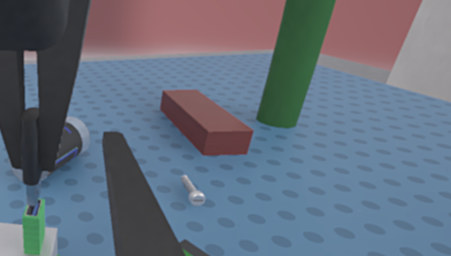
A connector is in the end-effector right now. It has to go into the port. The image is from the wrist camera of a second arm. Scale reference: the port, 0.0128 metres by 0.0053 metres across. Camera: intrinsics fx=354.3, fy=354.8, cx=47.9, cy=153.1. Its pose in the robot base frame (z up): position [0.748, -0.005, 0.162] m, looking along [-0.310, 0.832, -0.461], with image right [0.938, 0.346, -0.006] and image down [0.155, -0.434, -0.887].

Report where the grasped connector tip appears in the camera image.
[34, 198]
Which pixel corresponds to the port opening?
[33, 207]
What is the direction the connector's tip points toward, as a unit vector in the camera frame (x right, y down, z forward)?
[0.01, 0.89, 0.46]
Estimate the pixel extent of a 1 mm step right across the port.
2.1
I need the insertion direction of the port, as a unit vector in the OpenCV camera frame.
[0.01, 0.89, 0.46]
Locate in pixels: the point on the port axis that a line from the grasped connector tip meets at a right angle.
[33, 200]
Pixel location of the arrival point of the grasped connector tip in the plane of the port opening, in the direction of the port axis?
[34, 205]
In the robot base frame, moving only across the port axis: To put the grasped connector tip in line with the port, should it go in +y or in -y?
-y
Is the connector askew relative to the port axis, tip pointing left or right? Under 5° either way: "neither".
neither
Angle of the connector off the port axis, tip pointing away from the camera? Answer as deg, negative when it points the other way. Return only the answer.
0
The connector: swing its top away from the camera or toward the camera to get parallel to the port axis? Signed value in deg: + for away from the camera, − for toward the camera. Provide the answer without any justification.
0
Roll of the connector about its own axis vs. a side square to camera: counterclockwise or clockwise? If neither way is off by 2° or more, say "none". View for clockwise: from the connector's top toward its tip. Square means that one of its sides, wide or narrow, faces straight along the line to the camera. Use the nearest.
clockwise
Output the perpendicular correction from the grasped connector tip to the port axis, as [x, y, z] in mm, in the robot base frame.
[0.2, -1.2, 0.0]
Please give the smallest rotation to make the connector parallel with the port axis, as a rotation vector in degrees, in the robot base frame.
[0, 0, 0]
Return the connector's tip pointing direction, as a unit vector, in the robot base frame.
[0.00, 0.00, -1.00]
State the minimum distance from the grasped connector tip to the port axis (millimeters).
1.2 mm
